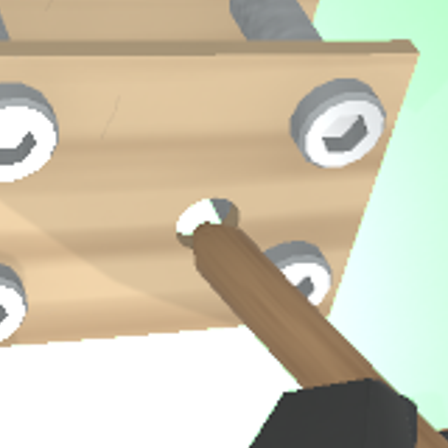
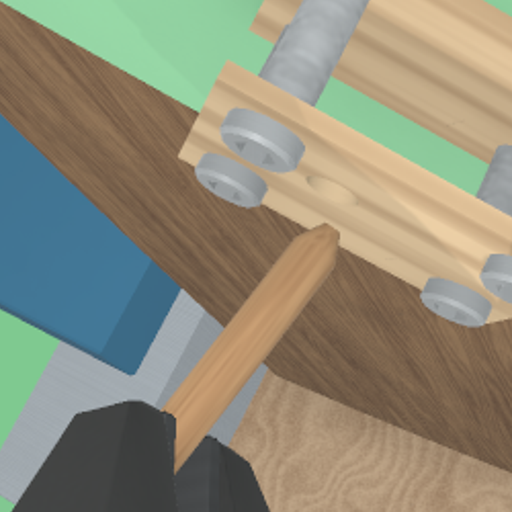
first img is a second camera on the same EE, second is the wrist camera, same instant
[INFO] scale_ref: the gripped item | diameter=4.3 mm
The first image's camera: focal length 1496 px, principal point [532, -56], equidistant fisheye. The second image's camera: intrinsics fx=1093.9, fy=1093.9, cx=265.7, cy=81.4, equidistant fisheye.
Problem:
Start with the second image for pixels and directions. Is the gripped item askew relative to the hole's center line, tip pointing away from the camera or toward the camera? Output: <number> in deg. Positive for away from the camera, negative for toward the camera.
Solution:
-5

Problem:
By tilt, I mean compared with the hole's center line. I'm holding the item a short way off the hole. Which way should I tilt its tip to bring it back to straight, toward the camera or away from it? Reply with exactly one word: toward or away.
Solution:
away

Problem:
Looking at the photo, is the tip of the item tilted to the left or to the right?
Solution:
To the right.

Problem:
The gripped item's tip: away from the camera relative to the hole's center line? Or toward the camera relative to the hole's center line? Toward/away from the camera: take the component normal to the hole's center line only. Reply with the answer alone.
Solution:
away

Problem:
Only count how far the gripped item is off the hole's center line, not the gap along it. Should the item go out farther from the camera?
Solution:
No
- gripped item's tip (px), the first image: [202, 231]
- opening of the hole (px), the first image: [208, 224]
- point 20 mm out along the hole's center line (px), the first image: [313, 424]
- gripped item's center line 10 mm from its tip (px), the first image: [278, 313]
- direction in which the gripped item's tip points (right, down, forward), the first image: [-0.64, -0.42, 0.64]
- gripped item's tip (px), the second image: [332, 228]
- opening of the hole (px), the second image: [332, 191]
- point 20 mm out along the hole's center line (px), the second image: [225, 400]
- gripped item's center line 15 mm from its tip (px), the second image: [226, 367]
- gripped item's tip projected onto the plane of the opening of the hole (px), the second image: [344, 204]
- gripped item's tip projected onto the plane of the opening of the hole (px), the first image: [191, 208]
